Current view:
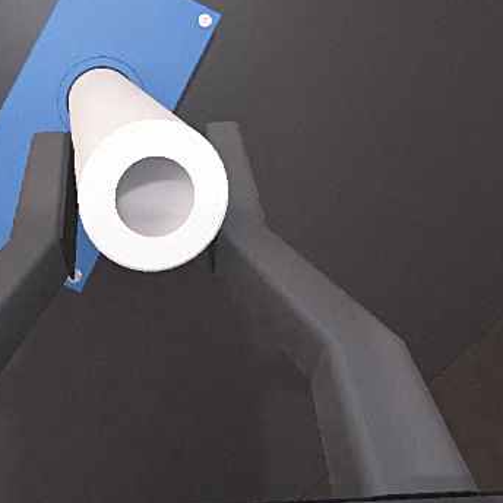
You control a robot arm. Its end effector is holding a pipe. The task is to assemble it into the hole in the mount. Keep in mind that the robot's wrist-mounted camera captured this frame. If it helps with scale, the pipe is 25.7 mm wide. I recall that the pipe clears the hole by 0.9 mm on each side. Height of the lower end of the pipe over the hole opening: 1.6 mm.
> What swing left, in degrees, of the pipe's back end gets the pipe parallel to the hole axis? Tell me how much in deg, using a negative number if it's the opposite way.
3
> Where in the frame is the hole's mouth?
(101, 101)
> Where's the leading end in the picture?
(101, 101)
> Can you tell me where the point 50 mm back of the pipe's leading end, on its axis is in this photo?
(113, 121)
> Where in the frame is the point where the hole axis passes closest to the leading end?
(101, 101)
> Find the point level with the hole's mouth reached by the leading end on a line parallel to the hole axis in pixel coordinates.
(101, 101)
